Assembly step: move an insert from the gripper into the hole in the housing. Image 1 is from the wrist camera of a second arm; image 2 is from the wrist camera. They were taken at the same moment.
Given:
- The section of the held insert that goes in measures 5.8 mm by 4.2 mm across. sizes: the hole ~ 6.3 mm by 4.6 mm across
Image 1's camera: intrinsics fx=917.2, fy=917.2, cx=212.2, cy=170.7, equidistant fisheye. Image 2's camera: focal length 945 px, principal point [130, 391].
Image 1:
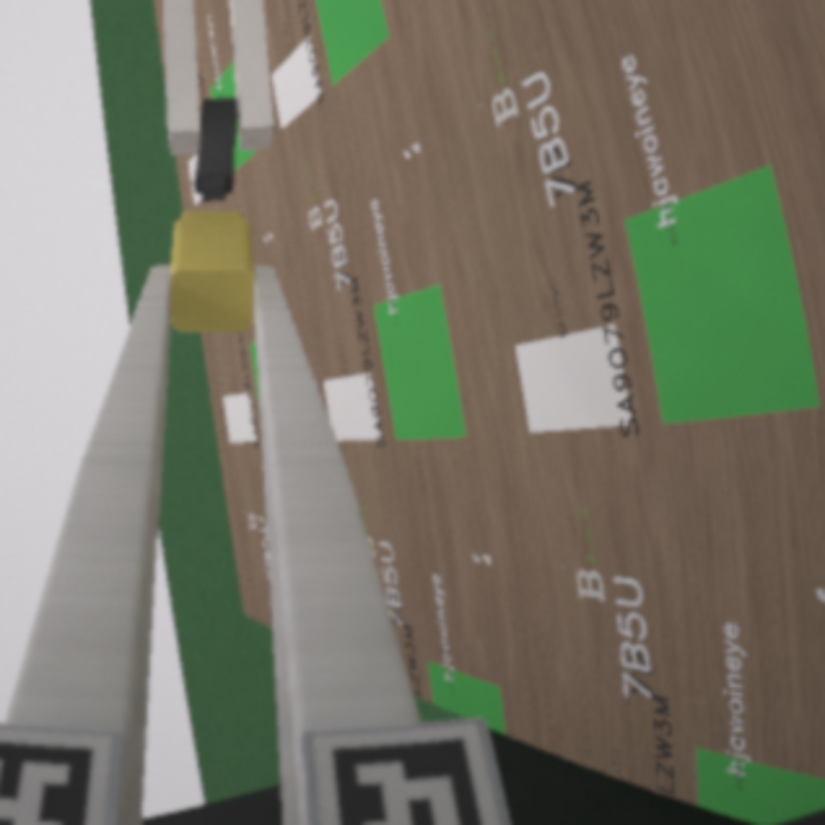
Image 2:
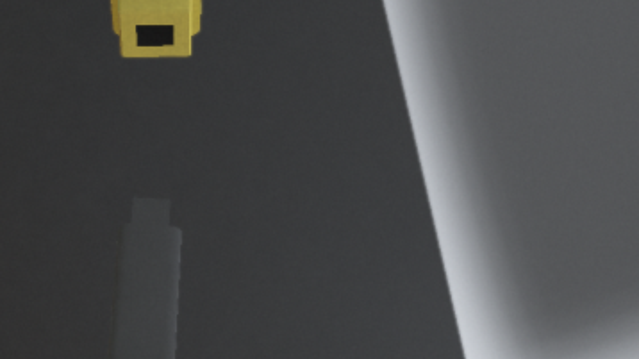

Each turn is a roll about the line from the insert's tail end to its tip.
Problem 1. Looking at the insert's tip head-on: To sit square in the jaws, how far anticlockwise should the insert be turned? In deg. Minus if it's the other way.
0
